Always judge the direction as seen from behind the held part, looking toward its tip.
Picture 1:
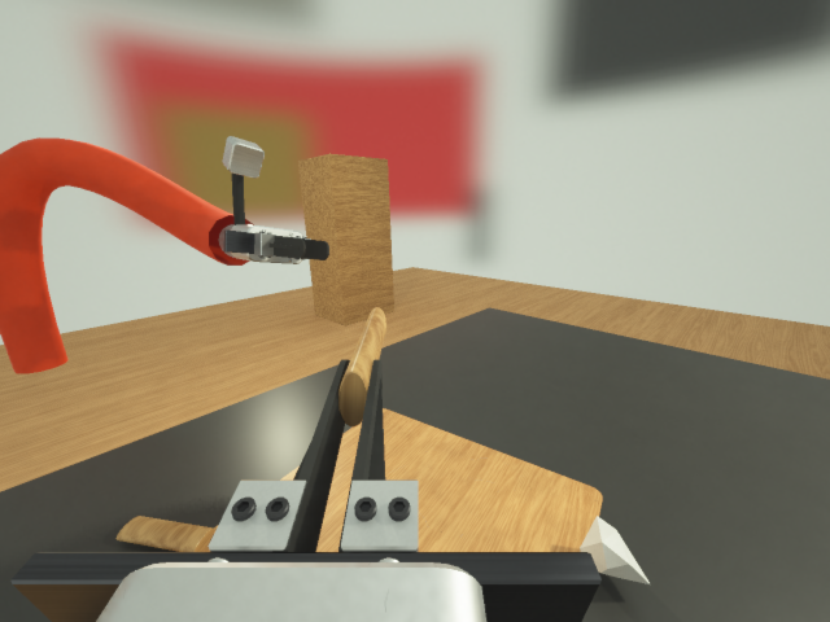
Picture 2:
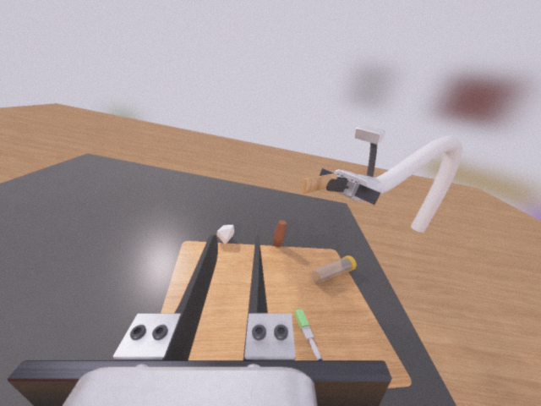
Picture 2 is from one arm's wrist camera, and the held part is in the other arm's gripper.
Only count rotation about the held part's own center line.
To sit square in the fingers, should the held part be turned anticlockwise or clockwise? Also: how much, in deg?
Anticlockwise, 5 degrees
